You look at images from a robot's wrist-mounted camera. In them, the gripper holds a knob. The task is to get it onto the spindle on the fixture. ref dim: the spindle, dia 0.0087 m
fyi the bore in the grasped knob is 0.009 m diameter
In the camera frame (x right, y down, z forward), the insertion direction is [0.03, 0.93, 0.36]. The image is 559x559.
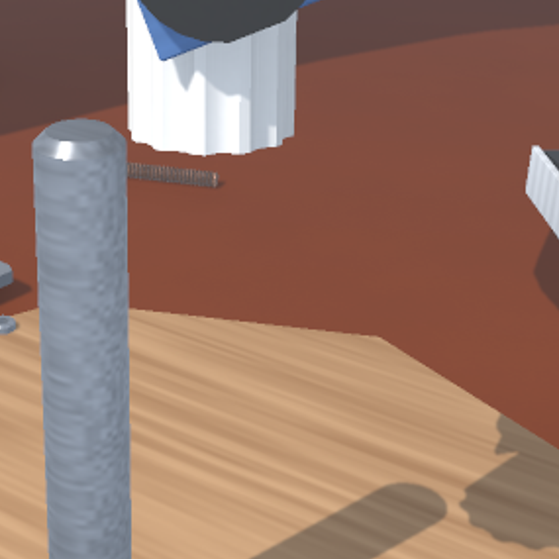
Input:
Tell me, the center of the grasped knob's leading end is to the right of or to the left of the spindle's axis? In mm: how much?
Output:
right, 12.0 mm

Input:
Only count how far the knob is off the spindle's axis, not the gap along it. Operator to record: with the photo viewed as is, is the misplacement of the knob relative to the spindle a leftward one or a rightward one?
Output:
Rightward

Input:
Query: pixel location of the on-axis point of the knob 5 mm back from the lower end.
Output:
[210, 77]

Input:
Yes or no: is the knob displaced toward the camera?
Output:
Yes

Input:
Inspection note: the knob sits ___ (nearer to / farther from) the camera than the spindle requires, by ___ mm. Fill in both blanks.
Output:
Nearer to, 2.2 mm

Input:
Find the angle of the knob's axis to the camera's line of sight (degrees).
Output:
73.8°

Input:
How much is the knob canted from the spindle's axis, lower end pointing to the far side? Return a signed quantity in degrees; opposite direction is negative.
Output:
-4.1

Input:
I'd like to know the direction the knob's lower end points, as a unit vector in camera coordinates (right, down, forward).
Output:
[0.03, 0.96, 0.29]

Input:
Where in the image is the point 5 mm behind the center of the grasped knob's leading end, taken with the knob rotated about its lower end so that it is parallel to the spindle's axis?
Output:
[211, 78]

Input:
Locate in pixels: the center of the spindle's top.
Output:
[78, 130]

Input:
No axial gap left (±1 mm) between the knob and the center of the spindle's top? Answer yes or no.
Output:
yes

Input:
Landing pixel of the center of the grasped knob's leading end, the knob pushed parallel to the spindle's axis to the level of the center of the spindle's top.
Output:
[210, 137]

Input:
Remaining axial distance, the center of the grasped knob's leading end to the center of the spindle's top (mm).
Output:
0.6 mm

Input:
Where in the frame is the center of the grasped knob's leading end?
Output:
[210, 131]

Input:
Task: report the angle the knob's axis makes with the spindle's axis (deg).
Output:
4.2°
